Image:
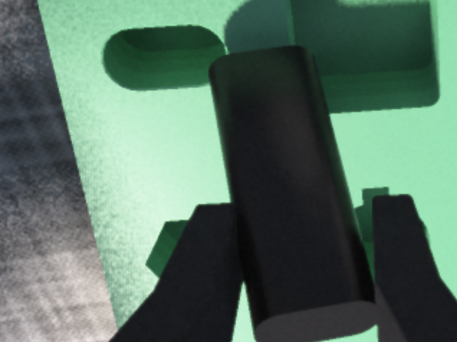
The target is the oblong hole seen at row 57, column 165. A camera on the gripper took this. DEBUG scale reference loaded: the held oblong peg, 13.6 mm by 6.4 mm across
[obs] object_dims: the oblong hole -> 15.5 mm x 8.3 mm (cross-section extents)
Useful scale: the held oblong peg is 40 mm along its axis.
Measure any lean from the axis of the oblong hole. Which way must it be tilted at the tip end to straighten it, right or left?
right
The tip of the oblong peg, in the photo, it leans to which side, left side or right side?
left
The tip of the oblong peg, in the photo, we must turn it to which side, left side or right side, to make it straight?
right
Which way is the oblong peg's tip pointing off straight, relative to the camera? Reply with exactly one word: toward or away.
toward
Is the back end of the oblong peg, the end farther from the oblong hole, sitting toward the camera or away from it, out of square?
Away from it
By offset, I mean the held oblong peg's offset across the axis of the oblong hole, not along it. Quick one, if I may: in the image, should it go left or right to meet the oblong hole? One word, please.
left
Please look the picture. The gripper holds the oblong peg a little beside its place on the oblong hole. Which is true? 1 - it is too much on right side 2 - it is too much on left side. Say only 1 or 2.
1
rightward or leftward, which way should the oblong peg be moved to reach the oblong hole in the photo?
leftward
